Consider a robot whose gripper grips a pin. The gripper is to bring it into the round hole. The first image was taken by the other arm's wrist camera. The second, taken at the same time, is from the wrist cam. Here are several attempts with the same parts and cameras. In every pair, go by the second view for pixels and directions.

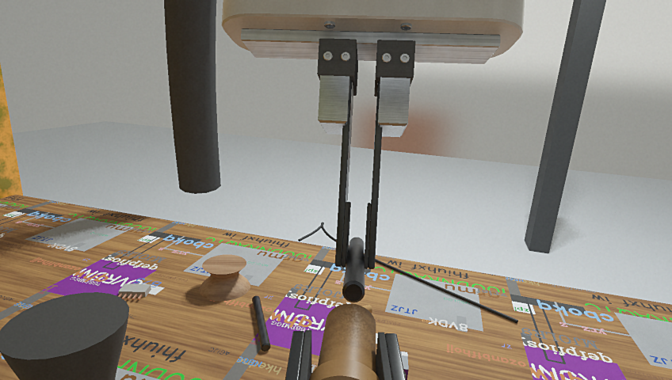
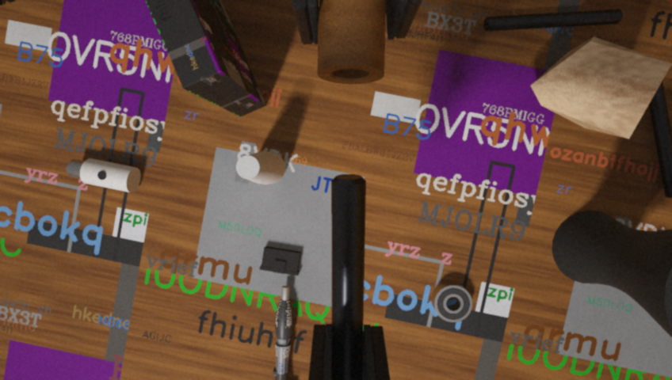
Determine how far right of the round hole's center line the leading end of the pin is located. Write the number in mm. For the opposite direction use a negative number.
0.1
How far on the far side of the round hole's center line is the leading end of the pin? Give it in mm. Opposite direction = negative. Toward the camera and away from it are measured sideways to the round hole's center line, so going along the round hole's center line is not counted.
3.8
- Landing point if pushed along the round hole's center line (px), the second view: (350, 79)

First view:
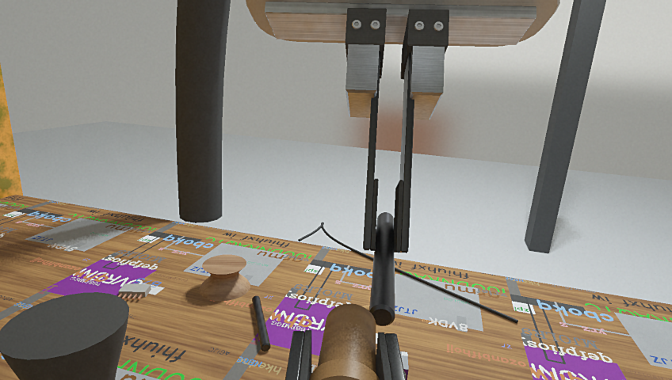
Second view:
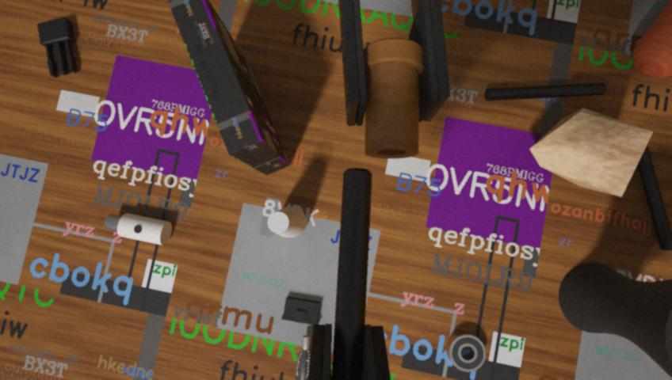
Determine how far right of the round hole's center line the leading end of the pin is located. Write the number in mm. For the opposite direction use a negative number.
-9.4
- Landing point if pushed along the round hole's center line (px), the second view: (358, 152)
